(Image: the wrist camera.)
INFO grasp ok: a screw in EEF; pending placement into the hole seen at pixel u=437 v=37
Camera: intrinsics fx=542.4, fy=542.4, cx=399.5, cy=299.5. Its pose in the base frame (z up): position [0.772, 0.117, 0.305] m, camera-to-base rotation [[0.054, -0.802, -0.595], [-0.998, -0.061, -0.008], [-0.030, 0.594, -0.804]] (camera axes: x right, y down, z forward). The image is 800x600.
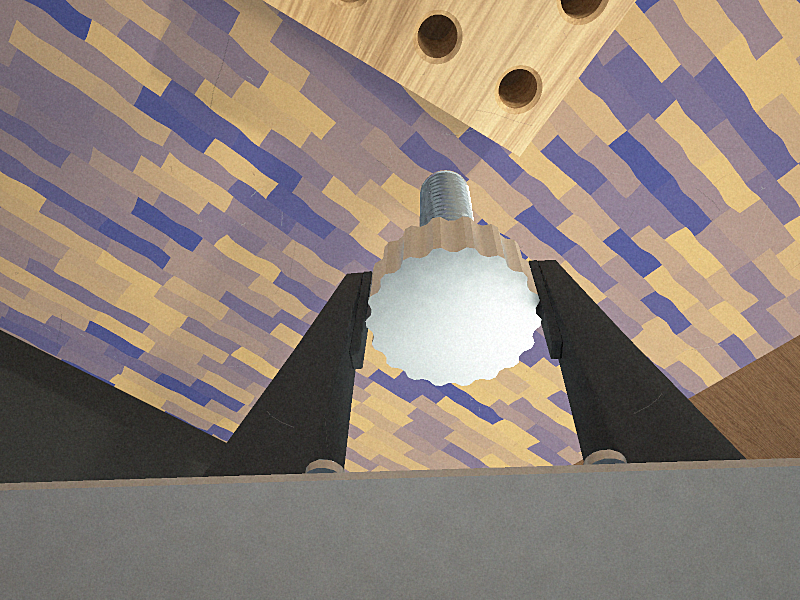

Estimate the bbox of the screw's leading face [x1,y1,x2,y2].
[422, 171, 466, 212]
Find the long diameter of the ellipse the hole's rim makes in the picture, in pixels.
44 px
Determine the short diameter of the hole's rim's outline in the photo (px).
40 px
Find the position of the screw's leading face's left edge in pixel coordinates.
[422, 191]
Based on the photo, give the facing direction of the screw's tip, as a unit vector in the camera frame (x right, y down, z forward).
[0.04, -0.58, 0.82]
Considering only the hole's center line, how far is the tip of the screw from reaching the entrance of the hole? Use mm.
Hard to tell from nearly end-on: about 69 to 95 mm. A side view would help.
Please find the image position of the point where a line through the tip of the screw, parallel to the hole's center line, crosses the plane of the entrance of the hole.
[437, 111]
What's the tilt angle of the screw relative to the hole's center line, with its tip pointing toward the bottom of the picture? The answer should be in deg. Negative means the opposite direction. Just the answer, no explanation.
1
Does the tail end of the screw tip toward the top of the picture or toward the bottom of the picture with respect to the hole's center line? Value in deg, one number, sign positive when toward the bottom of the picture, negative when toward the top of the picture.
-1
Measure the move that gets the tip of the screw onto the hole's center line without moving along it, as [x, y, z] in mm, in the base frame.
[30.1, 3.0, 0.0]
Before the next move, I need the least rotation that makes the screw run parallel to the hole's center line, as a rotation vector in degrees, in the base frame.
[1, -1, 0]
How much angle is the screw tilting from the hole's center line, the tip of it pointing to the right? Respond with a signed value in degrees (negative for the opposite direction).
1
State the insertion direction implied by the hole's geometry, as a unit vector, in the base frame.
[0.00, 0.00, -1.00]
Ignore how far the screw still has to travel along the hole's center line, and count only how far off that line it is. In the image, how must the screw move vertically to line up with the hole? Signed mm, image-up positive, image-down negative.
+30.3 mm
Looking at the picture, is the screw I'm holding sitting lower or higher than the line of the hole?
lower
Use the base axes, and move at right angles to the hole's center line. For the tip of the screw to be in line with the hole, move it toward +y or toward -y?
+y
